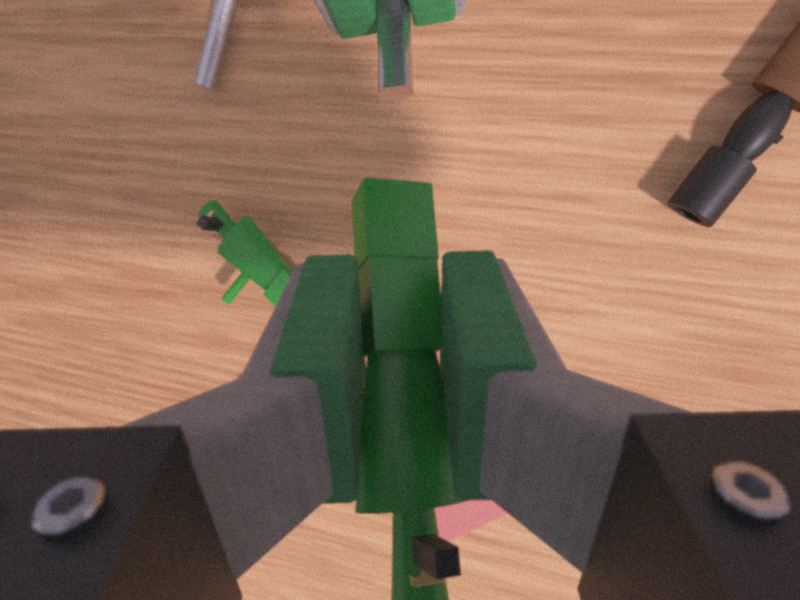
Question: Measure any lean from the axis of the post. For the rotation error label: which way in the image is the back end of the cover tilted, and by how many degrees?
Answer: Right, 2°
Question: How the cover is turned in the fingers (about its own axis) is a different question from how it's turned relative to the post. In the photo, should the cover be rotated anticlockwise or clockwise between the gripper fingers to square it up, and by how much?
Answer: It should be rotated 18° anticlockwise between the fingers.
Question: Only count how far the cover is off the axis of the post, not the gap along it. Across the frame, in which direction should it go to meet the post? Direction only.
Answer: right
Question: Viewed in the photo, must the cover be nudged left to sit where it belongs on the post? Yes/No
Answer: No
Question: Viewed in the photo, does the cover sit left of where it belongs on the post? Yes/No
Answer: Yes
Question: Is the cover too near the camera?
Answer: No
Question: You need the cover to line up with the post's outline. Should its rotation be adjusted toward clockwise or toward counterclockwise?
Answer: It should be adjusted toward counterclockwise.
